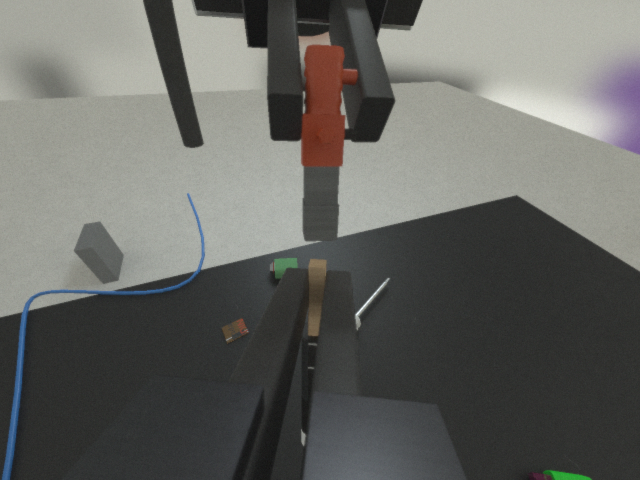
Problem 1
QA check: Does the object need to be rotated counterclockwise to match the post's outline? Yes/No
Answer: No
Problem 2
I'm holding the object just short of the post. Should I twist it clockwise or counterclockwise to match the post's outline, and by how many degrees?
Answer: Clockwise, 12 degrees.
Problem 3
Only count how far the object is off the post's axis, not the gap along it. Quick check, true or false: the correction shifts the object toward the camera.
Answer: True
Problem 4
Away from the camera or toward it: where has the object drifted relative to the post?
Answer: Away from it
